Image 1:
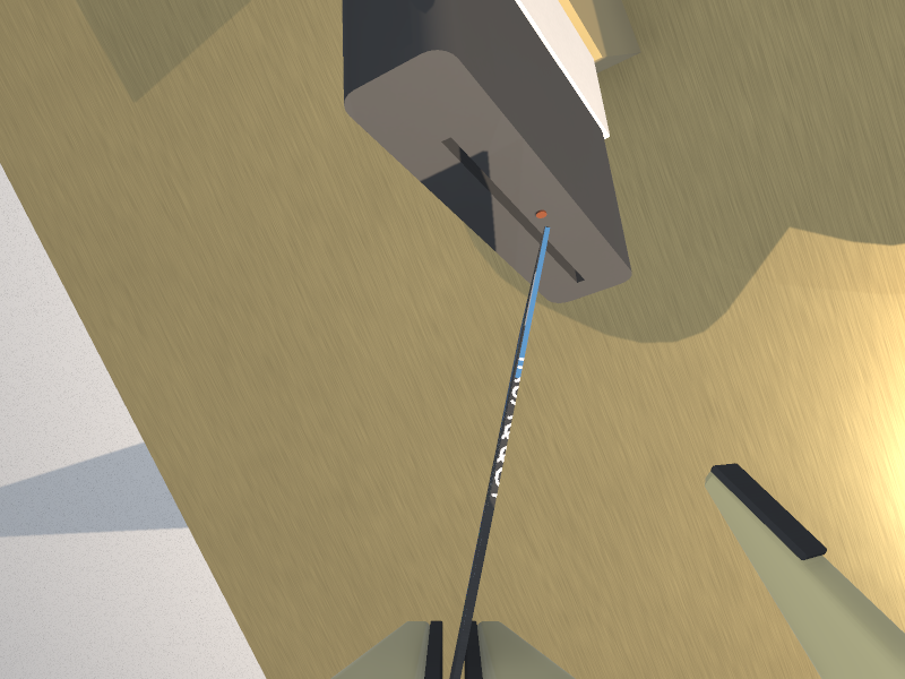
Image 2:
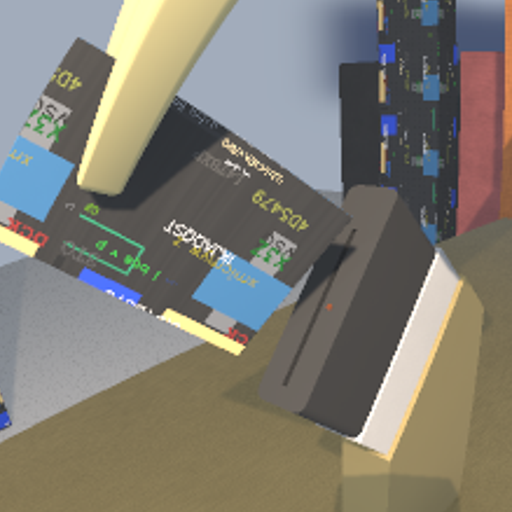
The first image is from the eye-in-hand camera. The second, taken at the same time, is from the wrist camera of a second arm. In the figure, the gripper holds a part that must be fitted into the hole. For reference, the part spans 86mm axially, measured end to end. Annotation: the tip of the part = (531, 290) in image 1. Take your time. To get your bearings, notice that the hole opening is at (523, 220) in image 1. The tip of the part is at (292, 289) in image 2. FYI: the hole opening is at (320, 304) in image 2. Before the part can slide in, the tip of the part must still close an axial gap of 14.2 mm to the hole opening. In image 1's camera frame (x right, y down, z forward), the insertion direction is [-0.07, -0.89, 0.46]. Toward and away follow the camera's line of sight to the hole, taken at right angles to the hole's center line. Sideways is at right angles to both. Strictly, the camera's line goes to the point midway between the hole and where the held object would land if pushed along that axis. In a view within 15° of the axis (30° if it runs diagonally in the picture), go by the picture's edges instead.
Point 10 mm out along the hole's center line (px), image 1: (529, 265)
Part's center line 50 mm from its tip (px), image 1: (475, 572)
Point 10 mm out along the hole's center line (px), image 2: (303, 291)
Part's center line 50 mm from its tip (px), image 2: (142, 202)
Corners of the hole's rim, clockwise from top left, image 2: (351, 230), (356, 230), (287, 385), (282, 383)
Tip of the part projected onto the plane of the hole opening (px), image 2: (316, 308)
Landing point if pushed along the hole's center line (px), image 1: (522, 225)
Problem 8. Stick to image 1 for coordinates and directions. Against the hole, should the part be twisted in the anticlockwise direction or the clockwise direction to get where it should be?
anticlockwise
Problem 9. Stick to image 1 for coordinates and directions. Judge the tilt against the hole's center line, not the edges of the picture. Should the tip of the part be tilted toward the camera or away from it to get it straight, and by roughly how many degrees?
Away from the camera, 8°
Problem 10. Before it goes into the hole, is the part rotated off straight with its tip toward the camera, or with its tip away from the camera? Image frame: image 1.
It's rotated with its tip toward the camera.
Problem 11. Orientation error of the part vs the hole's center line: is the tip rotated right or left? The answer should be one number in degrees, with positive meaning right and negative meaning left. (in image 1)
18
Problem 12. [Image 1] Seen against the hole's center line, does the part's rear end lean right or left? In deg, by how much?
Left, 18 degrees
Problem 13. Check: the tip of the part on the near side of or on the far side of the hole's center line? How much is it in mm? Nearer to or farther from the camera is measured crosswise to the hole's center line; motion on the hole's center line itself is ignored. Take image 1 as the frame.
Far side, 1.6 mm
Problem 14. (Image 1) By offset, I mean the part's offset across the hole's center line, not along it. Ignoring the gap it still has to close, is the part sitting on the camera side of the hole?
No
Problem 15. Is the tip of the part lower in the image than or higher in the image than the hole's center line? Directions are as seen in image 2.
Lower
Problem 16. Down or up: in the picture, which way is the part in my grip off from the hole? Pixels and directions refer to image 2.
down
